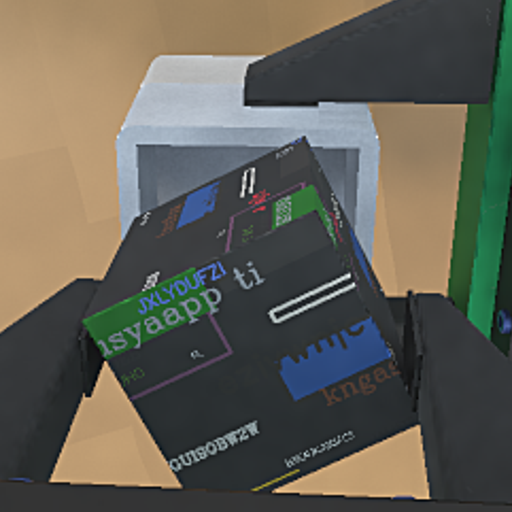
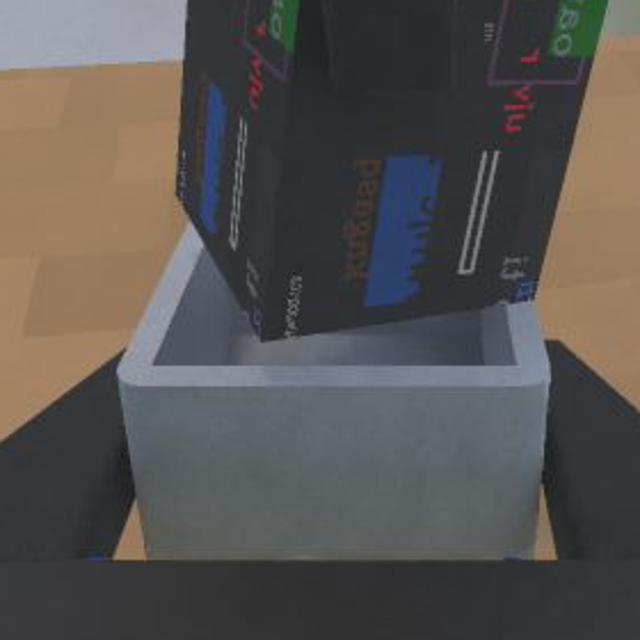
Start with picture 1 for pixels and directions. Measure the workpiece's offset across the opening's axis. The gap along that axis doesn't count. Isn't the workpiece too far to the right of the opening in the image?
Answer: Yes
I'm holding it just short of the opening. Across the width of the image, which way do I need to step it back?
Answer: To the left.
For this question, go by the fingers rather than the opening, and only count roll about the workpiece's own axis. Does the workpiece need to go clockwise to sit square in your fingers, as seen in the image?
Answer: Yes
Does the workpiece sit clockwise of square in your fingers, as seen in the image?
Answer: No
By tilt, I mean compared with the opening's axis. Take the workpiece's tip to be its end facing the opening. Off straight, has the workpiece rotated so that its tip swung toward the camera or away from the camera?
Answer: Away from the camera
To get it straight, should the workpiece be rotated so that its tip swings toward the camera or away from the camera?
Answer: Toward the camera
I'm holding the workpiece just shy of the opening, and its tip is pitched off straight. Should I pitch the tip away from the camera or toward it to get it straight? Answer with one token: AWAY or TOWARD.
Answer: TOWARD
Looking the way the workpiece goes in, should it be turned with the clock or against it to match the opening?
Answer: With it
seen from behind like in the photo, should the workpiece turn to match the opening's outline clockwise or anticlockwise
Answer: clockwise
